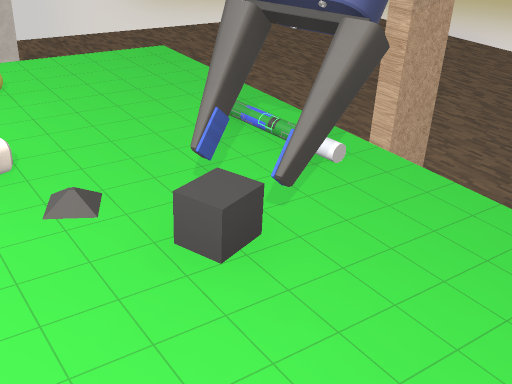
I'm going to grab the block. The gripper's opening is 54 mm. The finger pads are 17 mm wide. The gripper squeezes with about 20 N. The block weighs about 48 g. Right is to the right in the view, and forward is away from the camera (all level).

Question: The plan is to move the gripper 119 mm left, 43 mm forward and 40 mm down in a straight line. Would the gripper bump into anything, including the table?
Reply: Yes.
